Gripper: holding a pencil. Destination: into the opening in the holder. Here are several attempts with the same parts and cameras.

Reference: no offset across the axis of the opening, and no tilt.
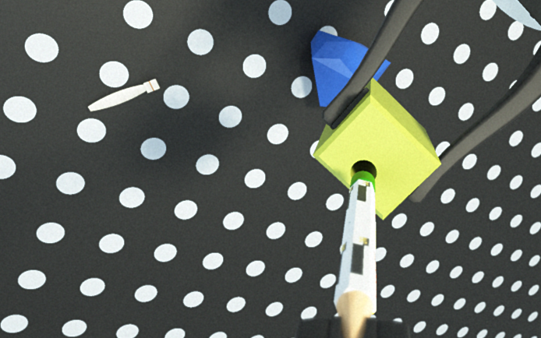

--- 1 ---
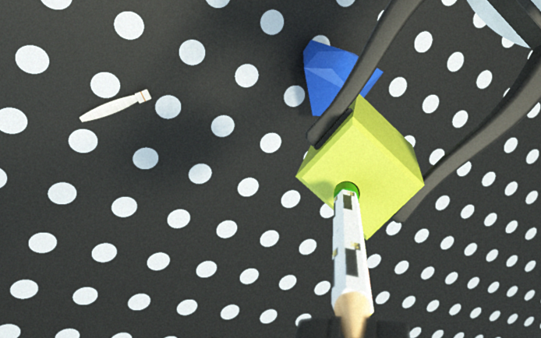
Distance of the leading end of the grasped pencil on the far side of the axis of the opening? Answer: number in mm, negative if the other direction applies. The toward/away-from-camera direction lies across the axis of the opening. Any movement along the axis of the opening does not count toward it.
-3.9
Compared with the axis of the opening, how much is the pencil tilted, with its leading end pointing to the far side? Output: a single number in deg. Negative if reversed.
3
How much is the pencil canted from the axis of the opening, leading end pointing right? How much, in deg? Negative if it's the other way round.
-3

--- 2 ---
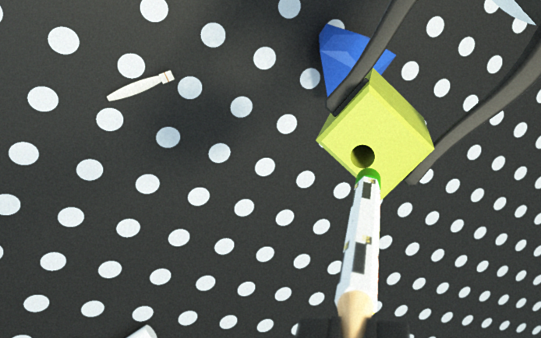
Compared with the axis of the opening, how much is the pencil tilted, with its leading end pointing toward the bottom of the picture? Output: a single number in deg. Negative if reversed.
0
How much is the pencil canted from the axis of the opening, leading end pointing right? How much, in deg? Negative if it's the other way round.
0

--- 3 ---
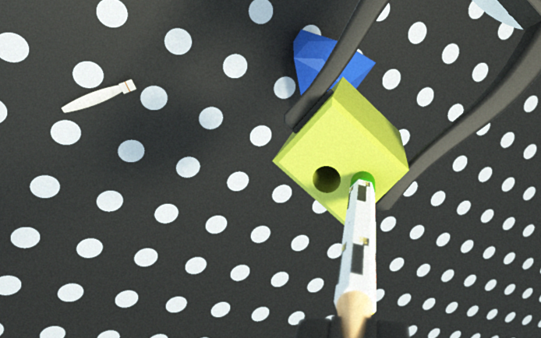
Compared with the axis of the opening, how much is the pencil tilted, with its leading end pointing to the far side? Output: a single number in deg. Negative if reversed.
0
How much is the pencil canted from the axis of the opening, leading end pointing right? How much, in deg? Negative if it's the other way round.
0

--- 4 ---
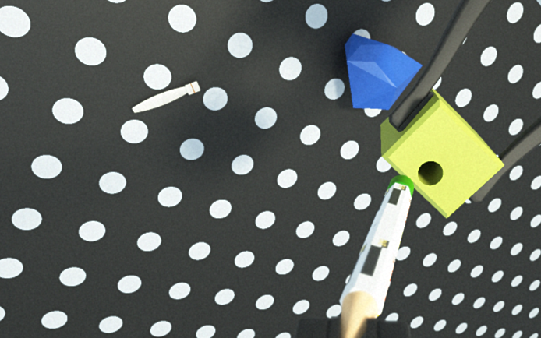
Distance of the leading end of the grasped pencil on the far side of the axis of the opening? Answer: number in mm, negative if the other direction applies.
-5.4
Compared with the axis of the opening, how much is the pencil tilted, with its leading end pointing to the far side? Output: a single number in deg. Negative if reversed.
3
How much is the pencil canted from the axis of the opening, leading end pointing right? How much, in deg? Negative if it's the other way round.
7

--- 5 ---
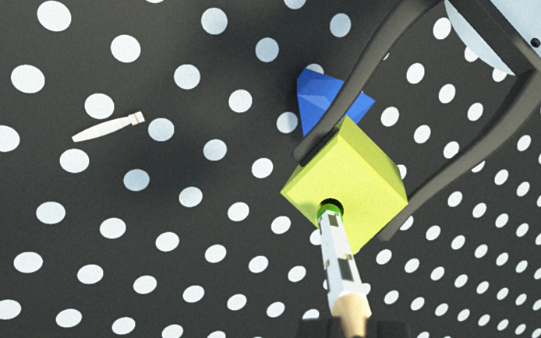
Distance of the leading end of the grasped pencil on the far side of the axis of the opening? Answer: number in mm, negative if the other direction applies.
-1.4
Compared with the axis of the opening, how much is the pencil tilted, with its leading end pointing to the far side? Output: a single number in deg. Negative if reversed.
5
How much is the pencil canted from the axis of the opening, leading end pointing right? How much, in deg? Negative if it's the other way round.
-6
